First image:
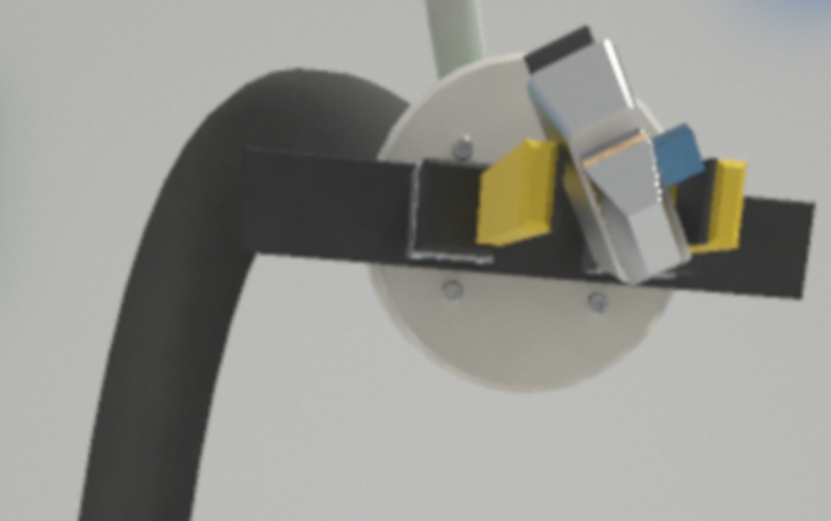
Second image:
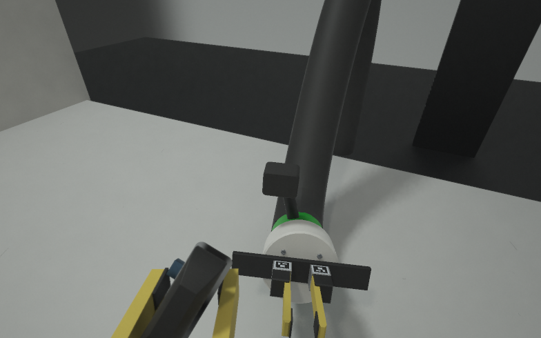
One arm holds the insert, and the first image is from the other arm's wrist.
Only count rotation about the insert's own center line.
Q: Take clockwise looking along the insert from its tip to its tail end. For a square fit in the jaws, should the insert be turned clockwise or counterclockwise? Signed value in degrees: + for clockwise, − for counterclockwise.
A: 31
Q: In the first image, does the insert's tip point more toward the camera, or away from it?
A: toward
